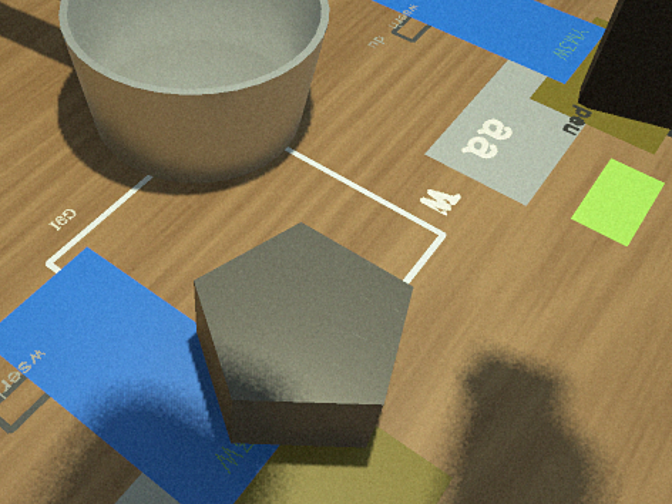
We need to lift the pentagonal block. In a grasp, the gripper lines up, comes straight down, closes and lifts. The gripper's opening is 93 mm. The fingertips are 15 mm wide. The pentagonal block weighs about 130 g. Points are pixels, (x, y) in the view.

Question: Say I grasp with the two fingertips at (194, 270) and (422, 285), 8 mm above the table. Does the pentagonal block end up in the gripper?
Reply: No.
